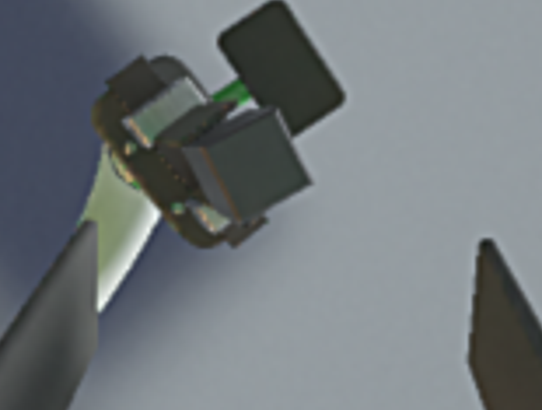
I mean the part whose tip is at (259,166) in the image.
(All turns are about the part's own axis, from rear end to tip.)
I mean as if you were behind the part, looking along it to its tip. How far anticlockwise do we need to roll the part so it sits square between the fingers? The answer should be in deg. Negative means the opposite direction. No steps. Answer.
-10
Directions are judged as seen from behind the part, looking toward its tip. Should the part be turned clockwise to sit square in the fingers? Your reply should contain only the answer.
Yes
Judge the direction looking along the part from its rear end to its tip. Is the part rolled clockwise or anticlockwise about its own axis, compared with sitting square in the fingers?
Anticlockwise
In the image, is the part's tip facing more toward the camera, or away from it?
Toward
